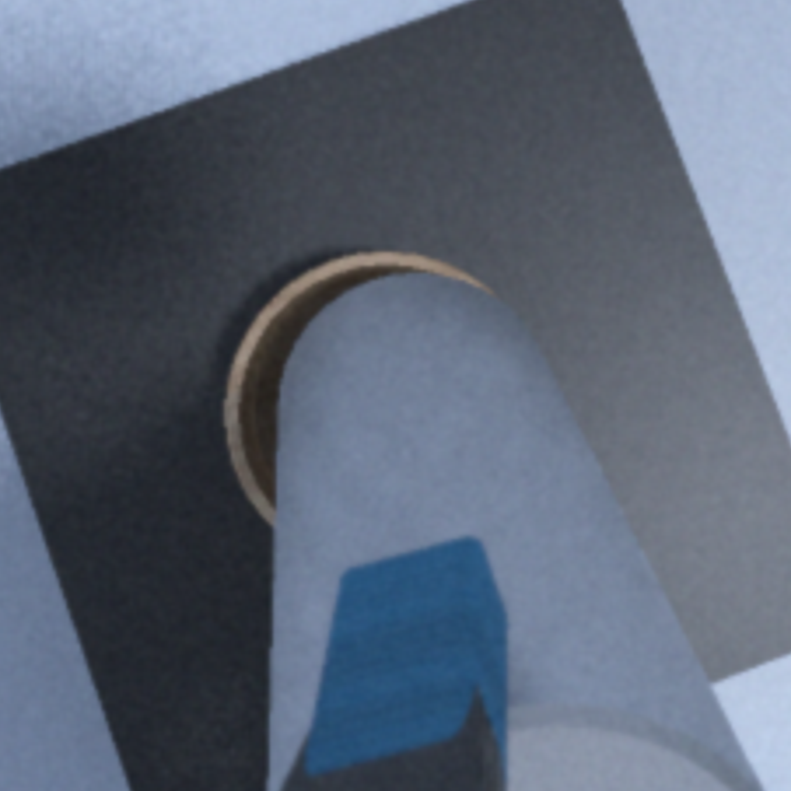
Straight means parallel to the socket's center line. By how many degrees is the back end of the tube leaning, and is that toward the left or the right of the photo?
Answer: 5°, toward the right.
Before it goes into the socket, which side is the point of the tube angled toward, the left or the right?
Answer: It's angled toward the left.
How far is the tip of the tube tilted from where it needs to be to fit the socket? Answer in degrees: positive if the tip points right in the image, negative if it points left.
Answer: -5°
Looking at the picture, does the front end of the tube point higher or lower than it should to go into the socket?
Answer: higher
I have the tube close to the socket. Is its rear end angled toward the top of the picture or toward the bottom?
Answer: Bottom
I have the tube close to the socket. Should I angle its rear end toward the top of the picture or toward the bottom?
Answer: Top
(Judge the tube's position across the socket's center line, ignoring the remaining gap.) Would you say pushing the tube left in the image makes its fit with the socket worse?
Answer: No
